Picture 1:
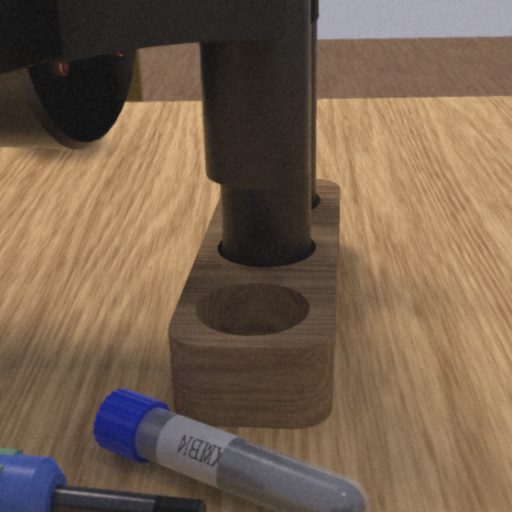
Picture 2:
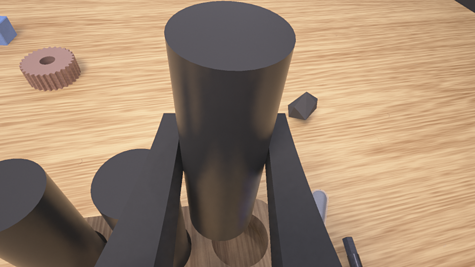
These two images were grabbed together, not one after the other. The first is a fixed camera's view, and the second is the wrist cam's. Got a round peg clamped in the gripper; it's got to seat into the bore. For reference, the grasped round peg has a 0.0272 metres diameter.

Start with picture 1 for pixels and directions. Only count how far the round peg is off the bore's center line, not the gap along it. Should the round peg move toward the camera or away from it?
toward
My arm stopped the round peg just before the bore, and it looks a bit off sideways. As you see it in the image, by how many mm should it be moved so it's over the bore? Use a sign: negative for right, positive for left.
+2 mm
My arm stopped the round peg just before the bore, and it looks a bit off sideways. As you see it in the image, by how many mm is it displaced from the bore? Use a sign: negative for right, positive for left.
-2 mm
